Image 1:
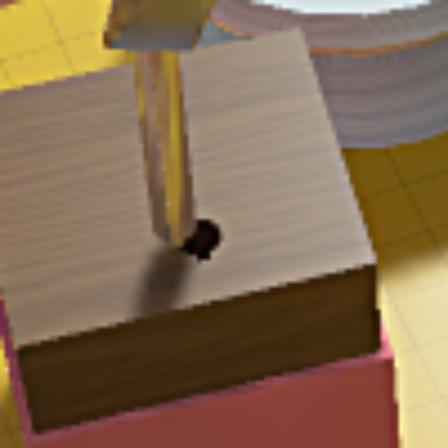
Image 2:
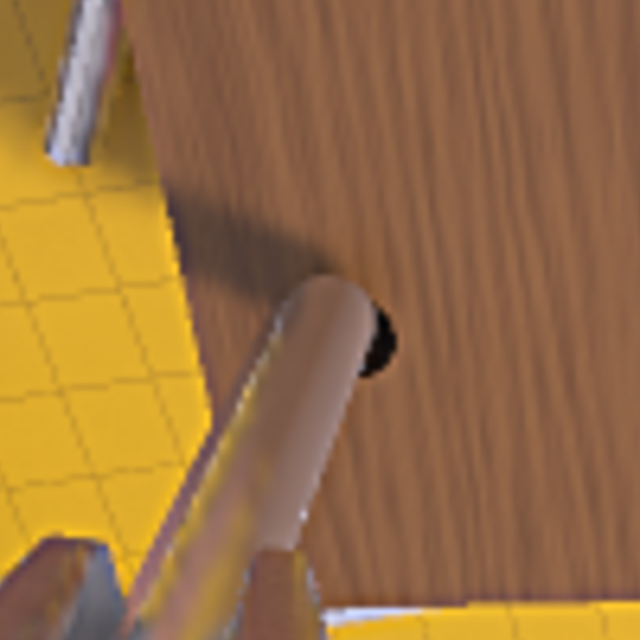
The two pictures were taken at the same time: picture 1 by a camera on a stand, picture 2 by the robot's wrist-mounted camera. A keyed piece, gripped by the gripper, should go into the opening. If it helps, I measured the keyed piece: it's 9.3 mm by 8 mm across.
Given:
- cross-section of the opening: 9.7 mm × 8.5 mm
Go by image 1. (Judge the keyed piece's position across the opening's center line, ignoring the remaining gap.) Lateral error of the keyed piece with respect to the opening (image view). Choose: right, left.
Left
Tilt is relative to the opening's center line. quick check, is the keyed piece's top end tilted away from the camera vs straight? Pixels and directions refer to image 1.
yes
